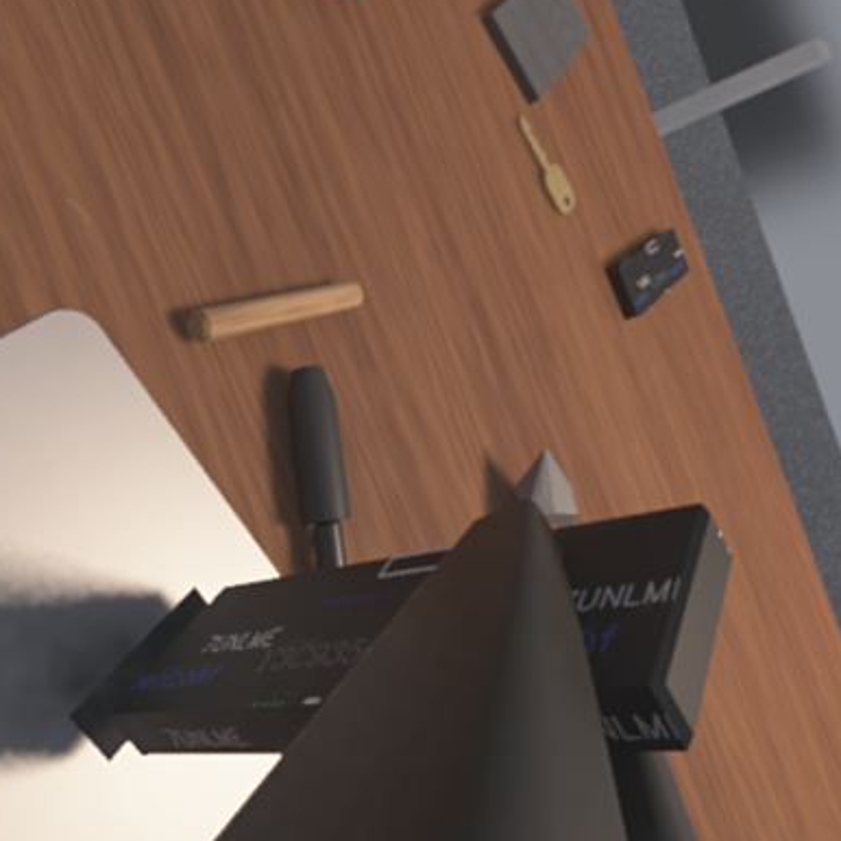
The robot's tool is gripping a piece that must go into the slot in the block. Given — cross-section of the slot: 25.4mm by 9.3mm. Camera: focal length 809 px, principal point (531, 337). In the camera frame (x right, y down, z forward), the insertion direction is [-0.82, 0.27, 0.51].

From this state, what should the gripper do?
It's lined up and straight, so slide it straight in.
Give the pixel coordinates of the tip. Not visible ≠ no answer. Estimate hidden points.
(181, 665)
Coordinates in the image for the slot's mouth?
(155, 667)
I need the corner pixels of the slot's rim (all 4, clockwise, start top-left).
(194, 585), (226, 627), (109, 763), (68, 716)
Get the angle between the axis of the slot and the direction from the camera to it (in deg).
31.8°
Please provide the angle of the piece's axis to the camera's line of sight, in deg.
33.5°
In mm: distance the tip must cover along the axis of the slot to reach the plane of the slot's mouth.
7 mm
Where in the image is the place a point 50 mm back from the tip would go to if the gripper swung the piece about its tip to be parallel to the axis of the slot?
(437, 637)
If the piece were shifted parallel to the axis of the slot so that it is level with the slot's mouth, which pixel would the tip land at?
(154, 668)
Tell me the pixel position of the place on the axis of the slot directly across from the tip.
(182, 664)
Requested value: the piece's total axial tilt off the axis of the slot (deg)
0.3°
